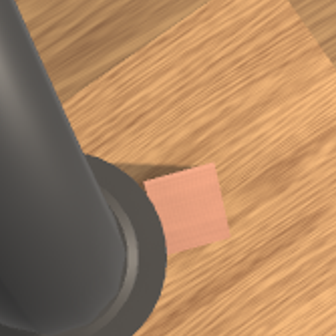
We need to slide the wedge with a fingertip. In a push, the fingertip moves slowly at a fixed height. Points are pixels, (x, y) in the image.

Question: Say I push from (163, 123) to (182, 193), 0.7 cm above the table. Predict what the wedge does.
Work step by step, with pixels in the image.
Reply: In the image, it goes mostly down.
The center of mass is at (185, 200).
The push's line passes through the center of mass.
Pushing down, through the center of mass, slides it with almost no turn.
Answer: It slides along with almost no turn.
